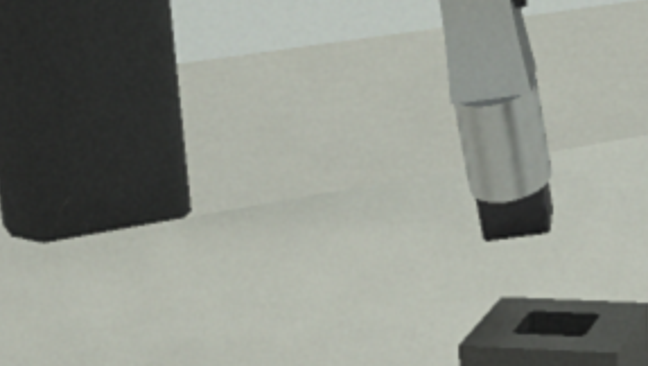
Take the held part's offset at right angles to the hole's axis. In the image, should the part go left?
No

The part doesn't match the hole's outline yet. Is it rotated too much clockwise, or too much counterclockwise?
It's rotated too much counterclockwise.

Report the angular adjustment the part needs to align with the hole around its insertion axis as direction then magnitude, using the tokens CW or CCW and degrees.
CW 11.0

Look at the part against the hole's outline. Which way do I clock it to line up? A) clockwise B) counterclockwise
A

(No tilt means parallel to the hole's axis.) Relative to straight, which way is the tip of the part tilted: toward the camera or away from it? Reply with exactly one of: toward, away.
away

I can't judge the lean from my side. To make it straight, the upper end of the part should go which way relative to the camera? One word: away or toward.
away

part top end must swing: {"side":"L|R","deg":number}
{"side":"R","deg":6.9}

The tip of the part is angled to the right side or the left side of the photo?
It is angled to the right side.
